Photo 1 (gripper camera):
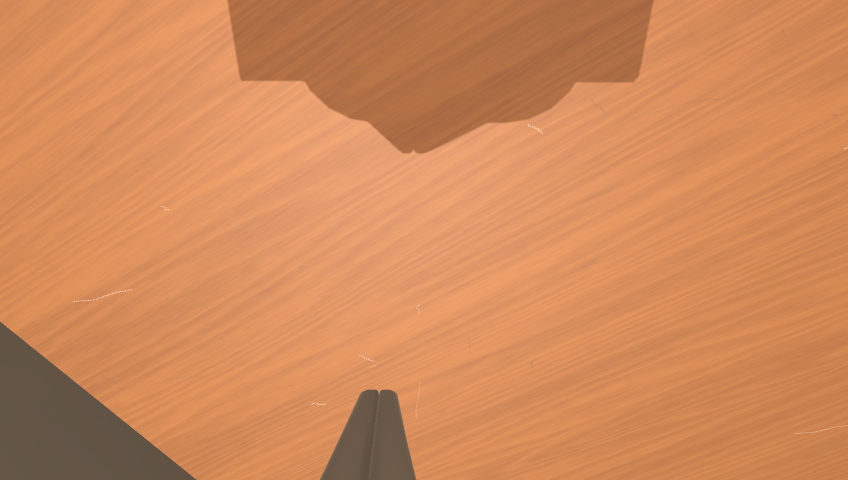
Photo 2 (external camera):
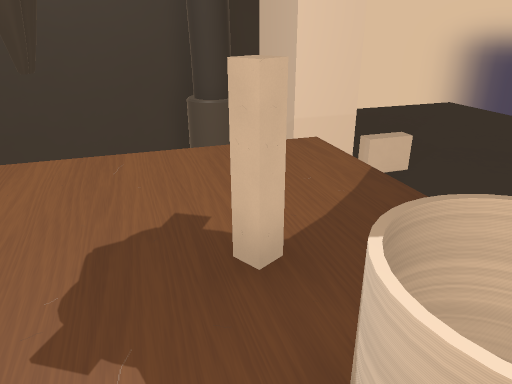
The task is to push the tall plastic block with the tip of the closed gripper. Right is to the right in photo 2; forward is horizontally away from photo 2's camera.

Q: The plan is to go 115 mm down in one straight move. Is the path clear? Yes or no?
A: No
